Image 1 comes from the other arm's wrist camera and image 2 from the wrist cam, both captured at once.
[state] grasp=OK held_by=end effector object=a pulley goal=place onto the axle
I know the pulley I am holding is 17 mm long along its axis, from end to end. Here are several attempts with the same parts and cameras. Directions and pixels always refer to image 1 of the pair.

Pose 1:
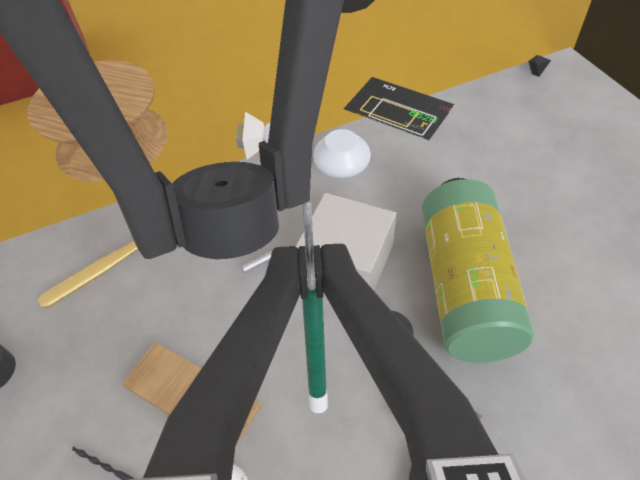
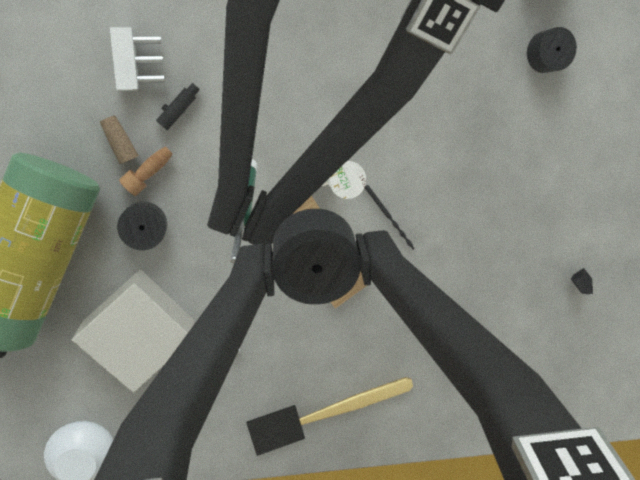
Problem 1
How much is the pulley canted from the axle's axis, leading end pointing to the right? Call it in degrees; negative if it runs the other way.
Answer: 1

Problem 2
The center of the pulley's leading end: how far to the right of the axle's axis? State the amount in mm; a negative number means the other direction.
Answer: -25.9

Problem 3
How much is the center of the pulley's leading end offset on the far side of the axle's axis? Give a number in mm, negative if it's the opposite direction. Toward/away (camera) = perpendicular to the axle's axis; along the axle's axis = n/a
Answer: -17.6

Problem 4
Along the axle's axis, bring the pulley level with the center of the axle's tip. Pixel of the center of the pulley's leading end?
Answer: (231, 238)

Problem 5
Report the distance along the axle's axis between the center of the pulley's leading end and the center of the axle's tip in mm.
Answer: 2.3 mm

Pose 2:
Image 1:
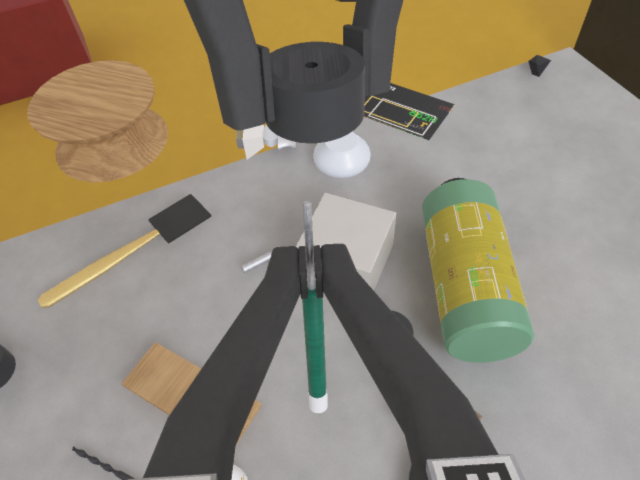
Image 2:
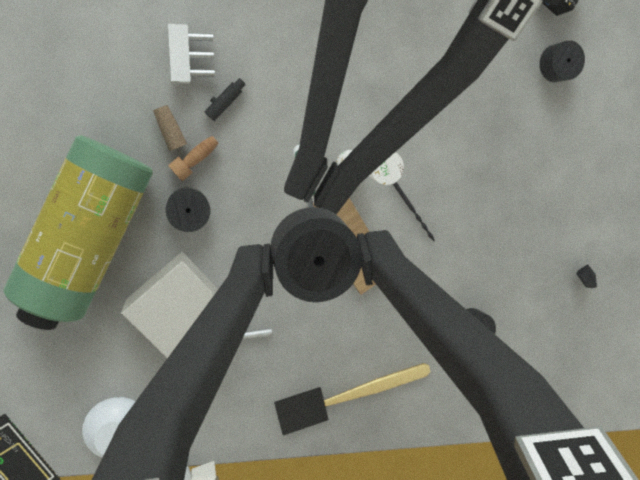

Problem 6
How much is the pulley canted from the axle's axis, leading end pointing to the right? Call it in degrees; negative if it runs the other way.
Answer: 1

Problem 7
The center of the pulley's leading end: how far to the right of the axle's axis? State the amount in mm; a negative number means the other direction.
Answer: 3.9

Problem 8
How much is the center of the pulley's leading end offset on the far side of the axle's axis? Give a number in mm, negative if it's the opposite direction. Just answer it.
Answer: -1.0

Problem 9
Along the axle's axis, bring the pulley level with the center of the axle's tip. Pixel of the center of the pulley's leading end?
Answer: (318, 203)

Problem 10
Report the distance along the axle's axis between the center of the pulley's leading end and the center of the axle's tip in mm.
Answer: 31.4 mm

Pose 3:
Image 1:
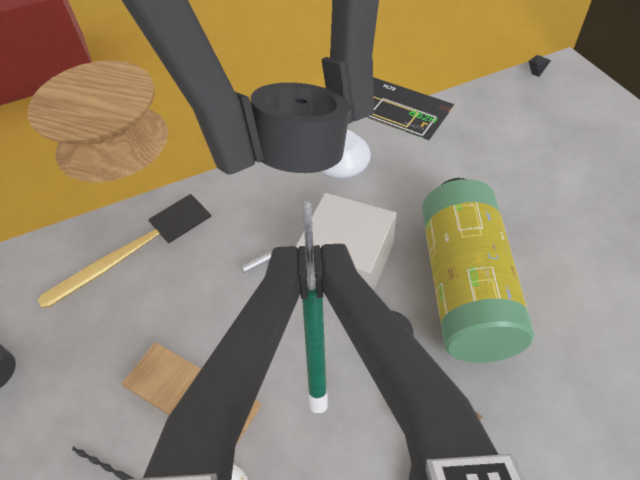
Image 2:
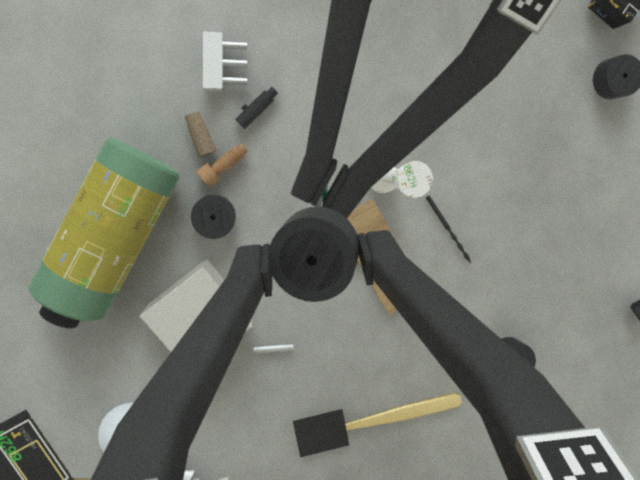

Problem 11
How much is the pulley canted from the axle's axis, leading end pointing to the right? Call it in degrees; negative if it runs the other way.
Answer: -8

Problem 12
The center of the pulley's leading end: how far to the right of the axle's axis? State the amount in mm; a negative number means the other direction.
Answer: -2.5

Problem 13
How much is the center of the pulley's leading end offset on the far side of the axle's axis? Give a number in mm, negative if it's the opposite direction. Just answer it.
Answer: 0.8

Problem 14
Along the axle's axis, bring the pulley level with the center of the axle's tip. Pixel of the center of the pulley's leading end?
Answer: (299, 201)

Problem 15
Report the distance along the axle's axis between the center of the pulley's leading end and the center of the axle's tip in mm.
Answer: 19.3 mm

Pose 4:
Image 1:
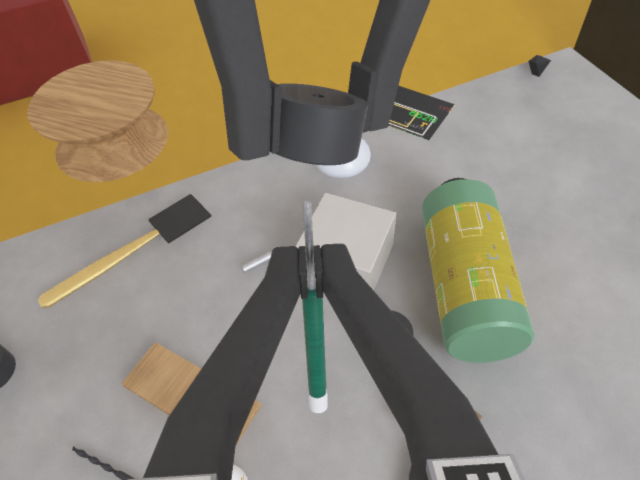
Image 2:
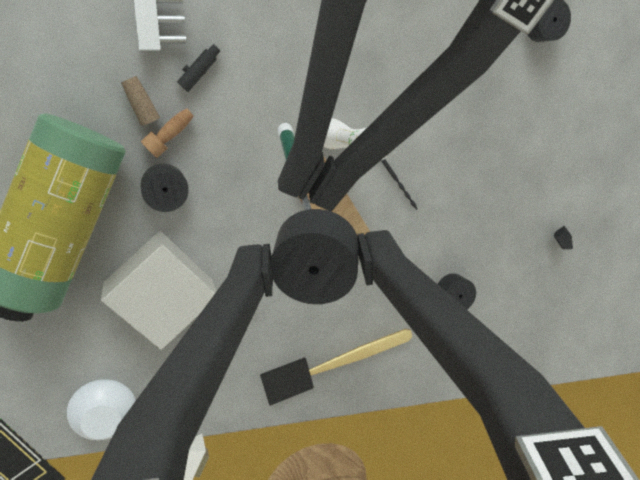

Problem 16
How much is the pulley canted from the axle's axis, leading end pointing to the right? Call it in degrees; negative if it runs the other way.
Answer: -11

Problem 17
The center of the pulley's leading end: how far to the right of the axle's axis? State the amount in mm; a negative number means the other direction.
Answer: 2.1

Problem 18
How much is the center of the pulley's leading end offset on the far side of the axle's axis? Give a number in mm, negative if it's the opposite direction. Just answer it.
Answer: -2.3

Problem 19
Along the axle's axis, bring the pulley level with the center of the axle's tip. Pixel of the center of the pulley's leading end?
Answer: (313, 205)

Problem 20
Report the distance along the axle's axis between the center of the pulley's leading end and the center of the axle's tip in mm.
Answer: 21.1 mm
